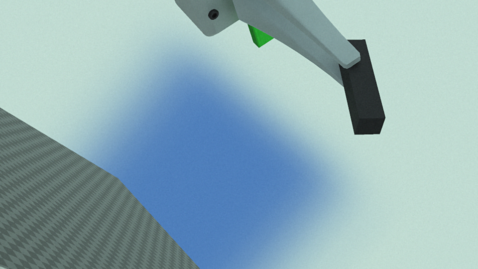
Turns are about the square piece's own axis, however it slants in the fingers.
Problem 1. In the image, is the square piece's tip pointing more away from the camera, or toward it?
Toward

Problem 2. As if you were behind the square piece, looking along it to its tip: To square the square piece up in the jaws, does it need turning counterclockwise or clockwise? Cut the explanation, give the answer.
Clockwise

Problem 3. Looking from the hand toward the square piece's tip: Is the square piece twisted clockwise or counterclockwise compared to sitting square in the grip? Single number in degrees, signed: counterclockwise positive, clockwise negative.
+17

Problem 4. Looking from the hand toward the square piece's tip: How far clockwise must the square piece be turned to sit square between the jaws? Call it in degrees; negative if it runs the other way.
+17

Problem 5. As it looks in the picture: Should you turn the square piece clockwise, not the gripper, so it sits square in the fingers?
No
